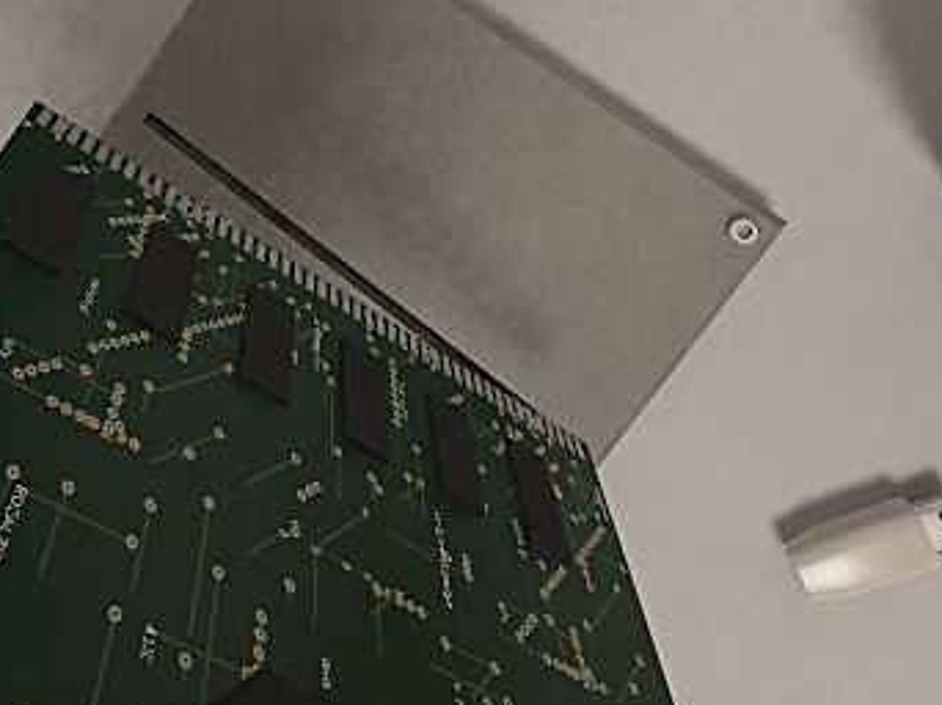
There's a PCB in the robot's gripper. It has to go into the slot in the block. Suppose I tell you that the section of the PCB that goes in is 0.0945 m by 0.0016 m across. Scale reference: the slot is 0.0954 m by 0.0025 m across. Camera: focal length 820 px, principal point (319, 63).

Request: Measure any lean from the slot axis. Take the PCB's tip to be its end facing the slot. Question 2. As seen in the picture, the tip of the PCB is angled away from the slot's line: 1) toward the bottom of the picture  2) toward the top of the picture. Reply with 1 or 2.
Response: 2
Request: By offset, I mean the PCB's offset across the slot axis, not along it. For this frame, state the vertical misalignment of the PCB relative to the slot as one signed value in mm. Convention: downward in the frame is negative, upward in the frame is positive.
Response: +5 mm
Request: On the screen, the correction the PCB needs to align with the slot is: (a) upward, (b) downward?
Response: (b) downward
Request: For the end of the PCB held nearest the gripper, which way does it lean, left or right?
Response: right
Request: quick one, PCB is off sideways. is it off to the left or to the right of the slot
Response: to the right
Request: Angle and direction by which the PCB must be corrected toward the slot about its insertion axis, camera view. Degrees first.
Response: 5° counterclockwise
